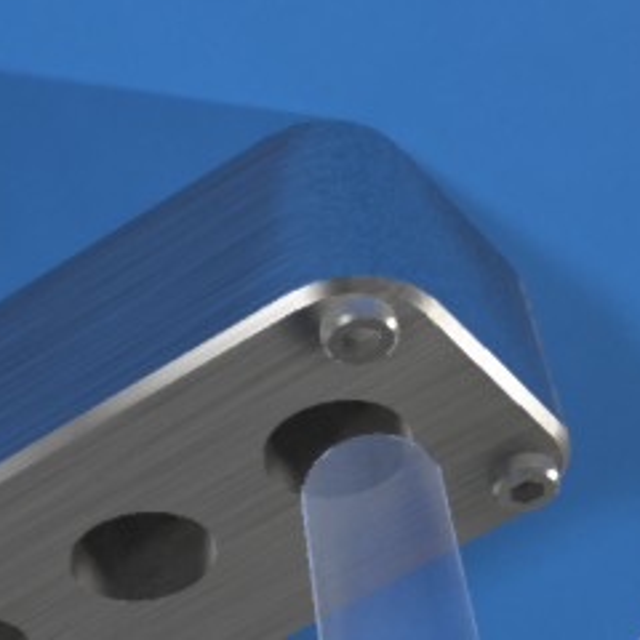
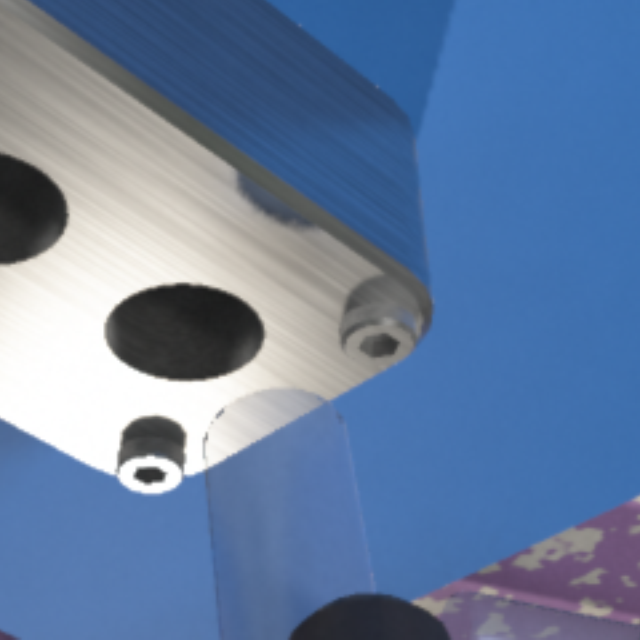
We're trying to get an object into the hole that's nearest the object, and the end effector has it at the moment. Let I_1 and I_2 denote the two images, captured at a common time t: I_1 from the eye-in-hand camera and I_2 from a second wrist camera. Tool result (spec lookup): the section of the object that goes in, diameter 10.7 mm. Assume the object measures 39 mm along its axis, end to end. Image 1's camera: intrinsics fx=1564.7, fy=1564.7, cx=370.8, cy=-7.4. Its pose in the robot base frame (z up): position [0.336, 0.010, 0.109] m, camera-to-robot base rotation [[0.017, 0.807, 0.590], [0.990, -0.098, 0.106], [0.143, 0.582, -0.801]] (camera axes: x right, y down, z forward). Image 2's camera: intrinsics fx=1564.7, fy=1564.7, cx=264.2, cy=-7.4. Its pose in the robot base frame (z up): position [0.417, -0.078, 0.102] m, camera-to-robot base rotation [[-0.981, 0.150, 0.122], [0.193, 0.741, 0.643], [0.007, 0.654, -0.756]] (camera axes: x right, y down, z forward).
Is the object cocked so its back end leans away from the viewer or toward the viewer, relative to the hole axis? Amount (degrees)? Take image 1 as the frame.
toward, 6.0 degrees

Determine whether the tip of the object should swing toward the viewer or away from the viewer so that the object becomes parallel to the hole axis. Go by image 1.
toward

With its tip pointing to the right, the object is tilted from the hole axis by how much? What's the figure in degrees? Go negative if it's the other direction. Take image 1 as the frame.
0.0

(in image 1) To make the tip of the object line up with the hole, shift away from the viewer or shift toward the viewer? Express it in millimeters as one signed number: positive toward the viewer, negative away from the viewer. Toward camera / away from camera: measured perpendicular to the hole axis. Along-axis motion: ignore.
-6

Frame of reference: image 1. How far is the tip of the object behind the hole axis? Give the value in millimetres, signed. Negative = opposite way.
-6
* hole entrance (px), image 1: (337, 450)
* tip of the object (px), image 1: (370, 480)
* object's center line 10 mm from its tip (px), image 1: (389, 589)
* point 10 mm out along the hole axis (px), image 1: (353, 556)
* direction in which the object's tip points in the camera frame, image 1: [-0.13, -0.49, 0.86]
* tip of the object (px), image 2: (273, 428)
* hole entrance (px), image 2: (184, 334)
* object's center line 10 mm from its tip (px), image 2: (289, 551)
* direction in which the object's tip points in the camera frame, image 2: [-0.11, -0.63, 0.77]
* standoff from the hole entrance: 8 mm
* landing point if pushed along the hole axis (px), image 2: (272, 336)
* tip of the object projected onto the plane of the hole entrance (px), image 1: (355, 394)
